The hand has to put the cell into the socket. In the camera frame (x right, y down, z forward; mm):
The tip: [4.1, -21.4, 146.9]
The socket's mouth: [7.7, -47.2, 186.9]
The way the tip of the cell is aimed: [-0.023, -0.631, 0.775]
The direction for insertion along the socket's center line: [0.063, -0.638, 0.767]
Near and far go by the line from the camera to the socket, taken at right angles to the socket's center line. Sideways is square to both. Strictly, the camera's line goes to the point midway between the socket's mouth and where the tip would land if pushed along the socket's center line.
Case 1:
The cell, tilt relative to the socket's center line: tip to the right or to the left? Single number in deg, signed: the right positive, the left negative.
-4.9

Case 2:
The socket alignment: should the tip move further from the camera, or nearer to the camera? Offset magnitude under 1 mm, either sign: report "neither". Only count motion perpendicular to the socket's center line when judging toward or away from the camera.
further

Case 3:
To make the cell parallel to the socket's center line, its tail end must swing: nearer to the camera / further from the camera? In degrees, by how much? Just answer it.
further, 0.9°

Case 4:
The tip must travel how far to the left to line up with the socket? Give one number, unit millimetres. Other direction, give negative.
-0.9
